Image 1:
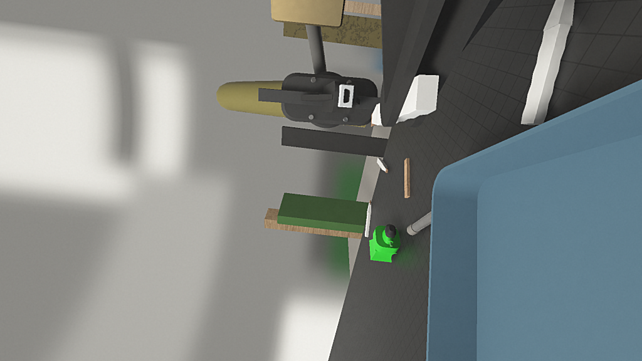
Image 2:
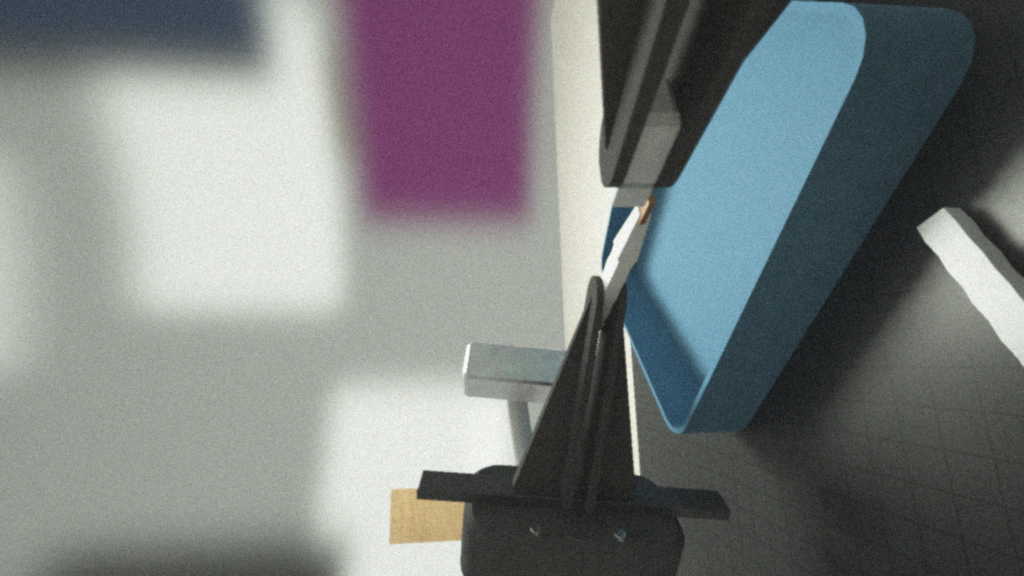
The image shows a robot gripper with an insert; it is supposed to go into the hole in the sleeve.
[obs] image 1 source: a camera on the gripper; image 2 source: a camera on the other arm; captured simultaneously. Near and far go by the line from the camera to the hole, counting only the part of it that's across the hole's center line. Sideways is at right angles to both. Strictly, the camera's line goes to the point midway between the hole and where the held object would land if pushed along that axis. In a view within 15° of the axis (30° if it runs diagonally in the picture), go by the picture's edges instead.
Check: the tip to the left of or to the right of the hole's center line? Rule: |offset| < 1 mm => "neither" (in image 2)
Right
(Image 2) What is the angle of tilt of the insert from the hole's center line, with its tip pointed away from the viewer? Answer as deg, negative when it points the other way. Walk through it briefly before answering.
Tip at [650, 195]
30 mm back along its center line: [619, 263]
If it were straight, that would be at [624, 253]
The difference has a component of 12.0 px toward the viewer
At about 2.44 px/mm, that's 12.0 / 2.44 = 4.9 mm
Its rear end leans asin(4.9 / 30) = 9° that way, so its tip points away from the viewer
Answer: +9
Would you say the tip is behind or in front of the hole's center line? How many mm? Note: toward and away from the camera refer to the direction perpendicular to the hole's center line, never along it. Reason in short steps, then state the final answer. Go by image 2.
Tip at [650, 195], hole at [624, 187]
Gap along the axis ≈ 16.4 mm
Pushed straight in, it lands at [670, 150]
Its miss has a component of 48.8 px away from the viewer
Scale that way ≈ 3.11 px/mm
Offset = 48.8 / 3.11 = 15.7 mm
Answer: 15.7 mm behind
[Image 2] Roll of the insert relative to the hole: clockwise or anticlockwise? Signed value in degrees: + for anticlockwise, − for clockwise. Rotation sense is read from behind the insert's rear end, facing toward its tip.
+2
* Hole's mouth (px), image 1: [346, 96]
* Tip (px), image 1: [373, 120]
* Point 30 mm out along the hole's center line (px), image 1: [356, 93]
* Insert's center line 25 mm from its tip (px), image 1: [384, 114]
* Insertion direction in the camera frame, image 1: [-0.05, -0.28, 0.96]
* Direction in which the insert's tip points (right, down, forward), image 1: [0.01, -0.14, 0.99]
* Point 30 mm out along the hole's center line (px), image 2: [600, 256]
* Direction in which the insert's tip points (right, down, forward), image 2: [0.07, -0.58, -0.81]
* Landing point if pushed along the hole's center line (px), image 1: [366, 118]
